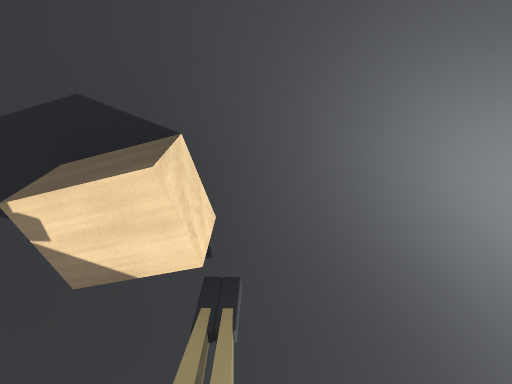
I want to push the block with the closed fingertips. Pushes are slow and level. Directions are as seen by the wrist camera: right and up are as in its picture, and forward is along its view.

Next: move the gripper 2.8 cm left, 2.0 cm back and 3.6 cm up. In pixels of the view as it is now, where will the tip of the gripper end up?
(148, 212)

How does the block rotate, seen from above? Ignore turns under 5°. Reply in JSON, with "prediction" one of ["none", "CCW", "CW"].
{"prediction": "CCW"}

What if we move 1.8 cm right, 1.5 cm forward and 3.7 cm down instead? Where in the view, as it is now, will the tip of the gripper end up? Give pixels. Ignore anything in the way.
(259, 340)

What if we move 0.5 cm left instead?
(211, 282)

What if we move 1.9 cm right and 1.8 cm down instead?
(263, 318)

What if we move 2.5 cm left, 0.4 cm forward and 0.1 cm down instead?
(175, 280)
